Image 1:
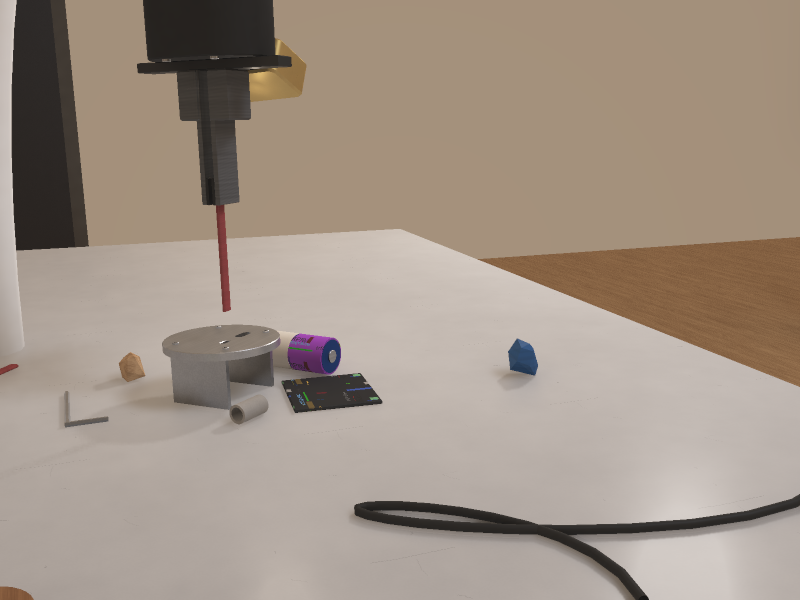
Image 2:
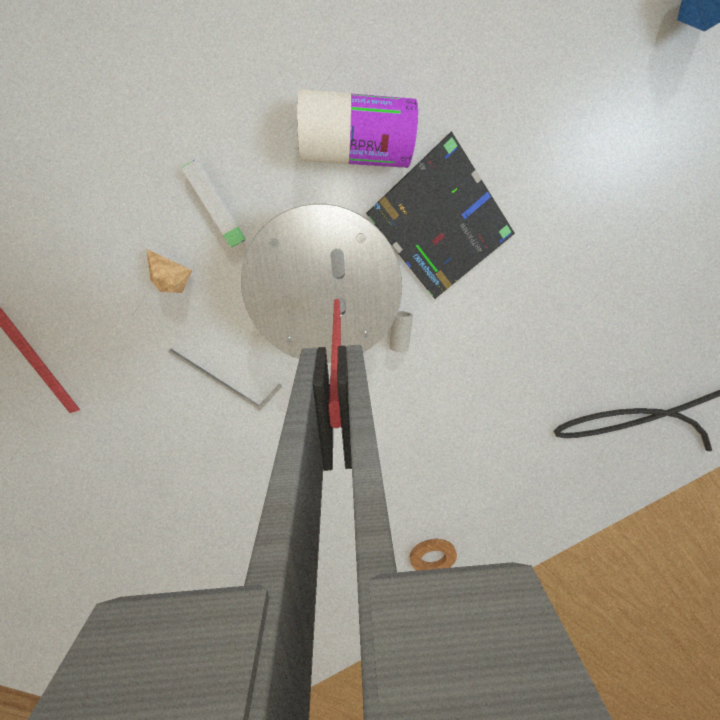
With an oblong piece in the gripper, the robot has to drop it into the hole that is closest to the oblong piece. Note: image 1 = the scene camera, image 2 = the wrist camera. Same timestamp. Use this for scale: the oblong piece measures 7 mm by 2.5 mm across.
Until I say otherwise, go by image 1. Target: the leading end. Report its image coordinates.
(226, 310)
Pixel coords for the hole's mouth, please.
(224, 341)
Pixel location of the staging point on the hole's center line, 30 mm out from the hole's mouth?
(221, 295)
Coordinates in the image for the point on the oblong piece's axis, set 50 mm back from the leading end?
(221, 232)
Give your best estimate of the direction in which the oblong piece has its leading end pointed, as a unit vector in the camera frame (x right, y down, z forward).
[0.02, 0.98, 0.20]
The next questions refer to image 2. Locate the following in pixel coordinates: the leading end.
(337, 306)
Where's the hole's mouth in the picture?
(341, 307)
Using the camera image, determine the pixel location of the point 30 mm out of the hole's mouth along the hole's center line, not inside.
(341, 329)
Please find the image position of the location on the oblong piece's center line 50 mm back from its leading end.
(336, 359)
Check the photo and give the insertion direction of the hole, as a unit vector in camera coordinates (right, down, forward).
[-0.06, -0.44, 0.90]
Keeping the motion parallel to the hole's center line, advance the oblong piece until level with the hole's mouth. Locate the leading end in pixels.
(337, 295)
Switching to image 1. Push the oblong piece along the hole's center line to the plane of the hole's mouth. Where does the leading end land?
(228, 339)
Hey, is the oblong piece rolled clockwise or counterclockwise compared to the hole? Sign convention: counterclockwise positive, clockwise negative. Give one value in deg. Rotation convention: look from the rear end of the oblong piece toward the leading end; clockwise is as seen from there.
0
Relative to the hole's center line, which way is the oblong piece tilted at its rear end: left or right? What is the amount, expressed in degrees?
0 degrees
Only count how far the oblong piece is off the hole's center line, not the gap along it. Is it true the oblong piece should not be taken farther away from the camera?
Yes
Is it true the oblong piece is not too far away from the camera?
No
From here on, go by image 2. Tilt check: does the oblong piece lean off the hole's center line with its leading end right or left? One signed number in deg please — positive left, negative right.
0
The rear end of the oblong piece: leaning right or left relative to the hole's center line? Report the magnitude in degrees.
0 degrees
